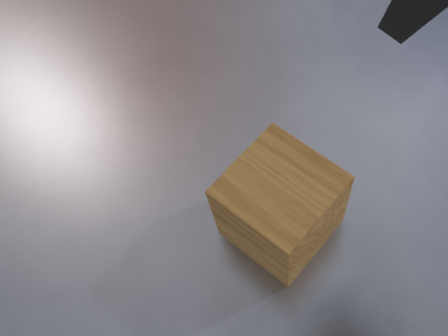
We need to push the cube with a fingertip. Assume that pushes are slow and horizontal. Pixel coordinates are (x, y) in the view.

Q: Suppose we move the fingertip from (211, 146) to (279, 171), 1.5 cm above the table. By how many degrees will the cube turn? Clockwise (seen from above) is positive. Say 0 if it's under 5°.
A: 18
